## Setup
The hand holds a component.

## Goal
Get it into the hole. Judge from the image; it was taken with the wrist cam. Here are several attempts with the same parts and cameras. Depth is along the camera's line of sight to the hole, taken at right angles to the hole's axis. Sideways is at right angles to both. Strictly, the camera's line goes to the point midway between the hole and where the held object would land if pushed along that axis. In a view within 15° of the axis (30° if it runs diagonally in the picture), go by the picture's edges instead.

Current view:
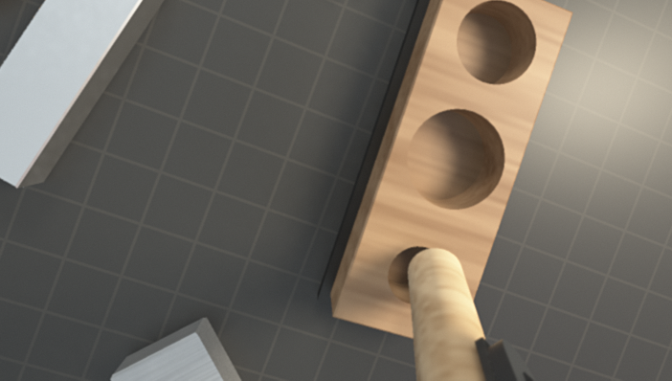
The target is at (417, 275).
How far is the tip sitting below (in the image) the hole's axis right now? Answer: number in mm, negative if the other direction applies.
-3
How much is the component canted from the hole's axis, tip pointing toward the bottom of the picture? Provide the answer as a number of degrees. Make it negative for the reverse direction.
-10

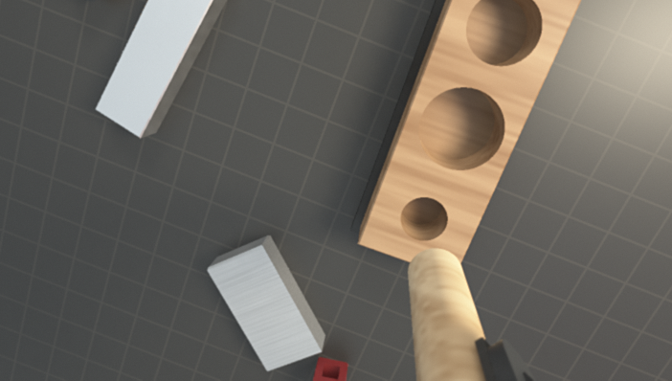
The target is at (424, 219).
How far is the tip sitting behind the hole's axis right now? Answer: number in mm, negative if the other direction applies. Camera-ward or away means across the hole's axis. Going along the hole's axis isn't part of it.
0
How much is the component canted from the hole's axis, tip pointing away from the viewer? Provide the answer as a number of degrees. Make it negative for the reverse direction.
0

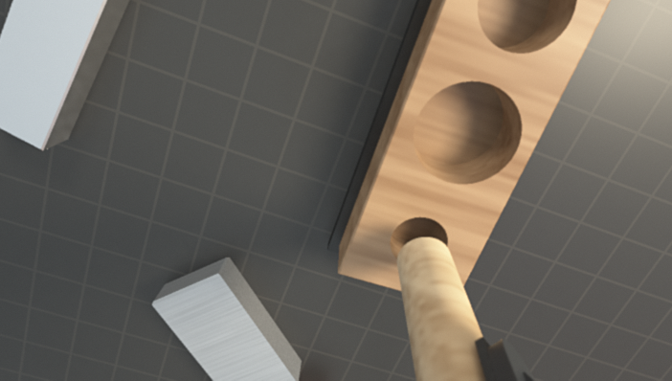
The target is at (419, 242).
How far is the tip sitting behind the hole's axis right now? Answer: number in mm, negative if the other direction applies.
0
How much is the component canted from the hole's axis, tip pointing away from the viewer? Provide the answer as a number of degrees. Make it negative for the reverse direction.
0

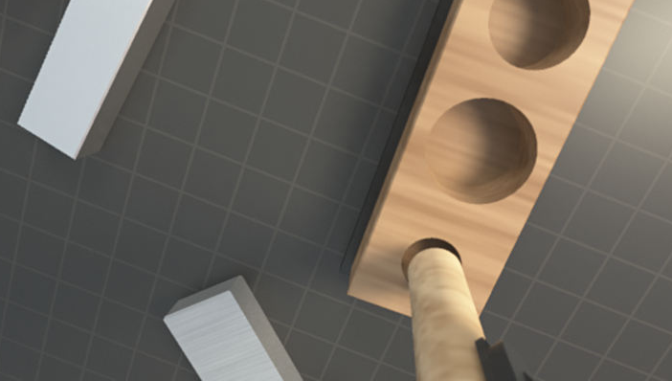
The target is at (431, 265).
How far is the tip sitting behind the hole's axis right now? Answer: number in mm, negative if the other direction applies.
0
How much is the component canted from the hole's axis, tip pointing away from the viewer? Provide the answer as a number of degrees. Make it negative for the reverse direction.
0

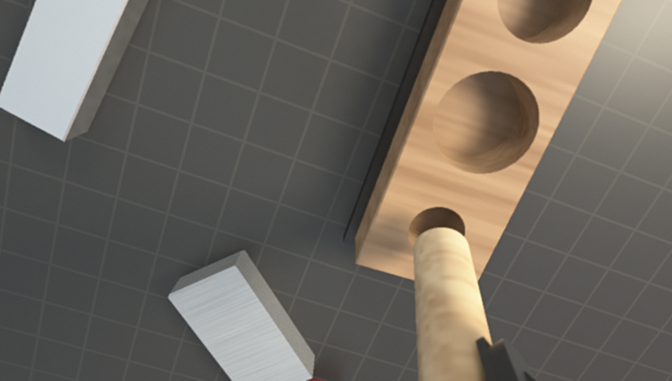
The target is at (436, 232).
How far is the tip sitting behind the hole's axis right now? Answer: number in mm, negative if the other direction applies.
-2
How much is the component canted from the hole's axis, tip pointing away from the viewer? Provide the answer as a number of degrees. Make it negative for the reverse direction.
-3

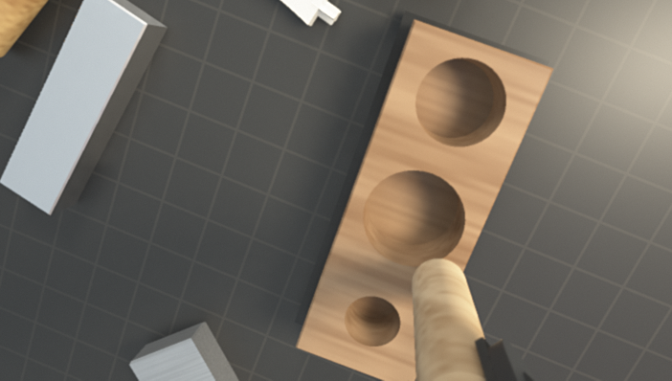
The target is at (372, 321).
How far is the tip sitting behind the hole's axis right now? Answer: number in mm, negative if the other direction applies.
-19
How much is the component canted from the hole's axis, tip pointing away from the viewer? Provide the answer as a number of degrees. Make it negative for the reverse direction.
3

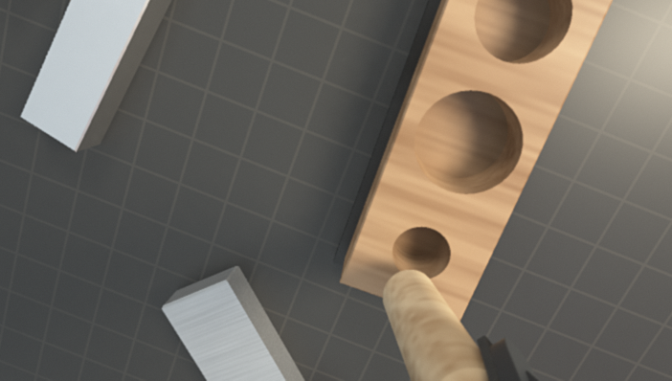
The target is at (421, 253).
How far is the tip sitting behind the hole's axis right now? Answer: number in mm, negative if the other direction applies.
10
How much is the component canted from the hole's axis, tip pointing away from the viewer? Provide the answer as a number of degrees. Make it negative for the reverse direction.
9

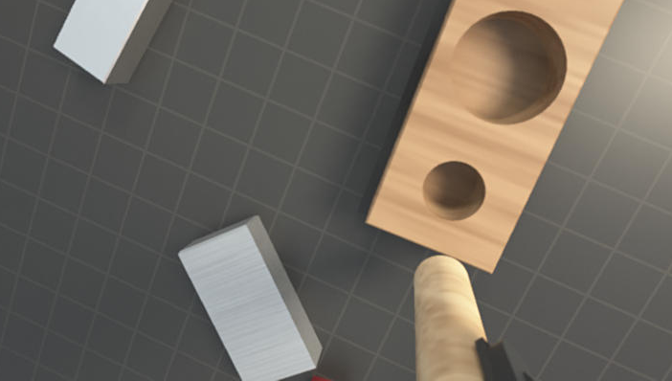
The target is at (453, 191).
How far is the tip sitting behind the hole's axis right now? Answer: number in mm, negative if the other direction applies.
27
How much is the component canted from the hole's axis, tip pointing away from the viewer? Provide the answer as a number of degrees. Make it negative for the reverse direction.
0
